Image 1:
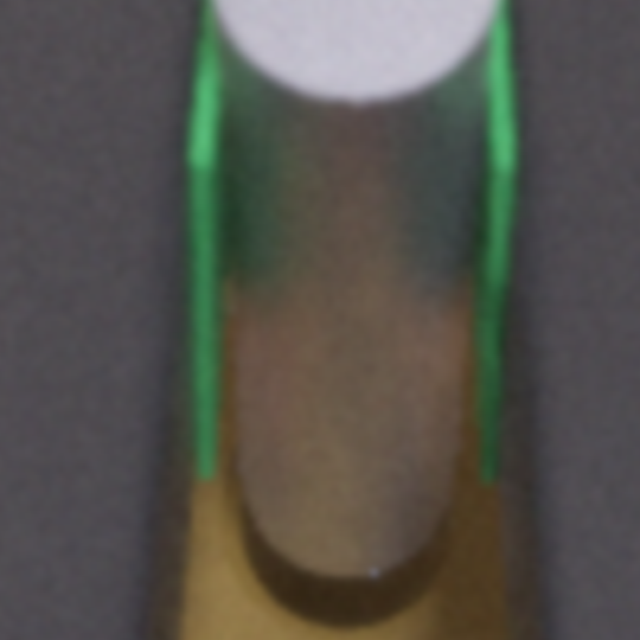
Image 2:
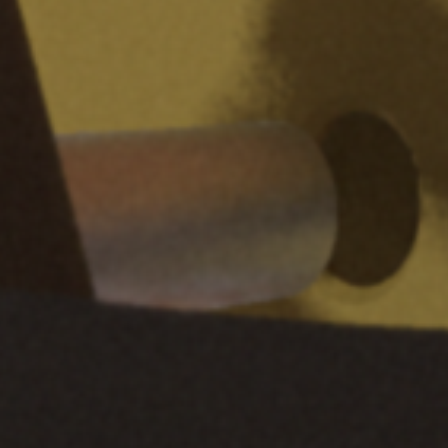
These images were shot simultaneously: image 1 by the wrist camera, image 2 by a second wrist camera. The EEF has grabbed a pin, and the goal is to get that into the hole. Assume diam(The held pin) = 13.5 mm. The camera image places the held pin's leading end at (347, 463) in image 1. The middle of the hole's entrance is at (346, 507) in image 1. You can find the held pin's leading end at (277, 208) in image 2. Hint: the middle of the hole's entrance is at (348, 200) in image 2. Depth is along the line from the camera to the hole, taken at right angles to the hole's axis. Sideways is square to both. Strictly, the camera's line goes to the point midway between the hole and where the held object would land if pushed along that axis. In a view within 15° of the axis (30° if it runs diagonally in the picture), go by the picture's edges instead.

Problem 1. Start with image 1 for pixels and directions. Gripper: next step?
It's lined up and straight, so push it straight in.
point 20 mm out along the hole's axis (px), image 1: (347, 379)
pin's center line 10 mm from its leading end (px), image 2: (168, 220)
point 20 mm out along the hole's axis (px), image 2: (135, 224)
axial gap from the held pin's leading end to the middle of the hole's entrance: 7 mm
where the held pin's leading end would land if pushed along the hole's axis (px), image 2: (348, 199)
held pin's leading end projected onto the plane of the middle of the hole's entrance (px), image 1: (347, 507)
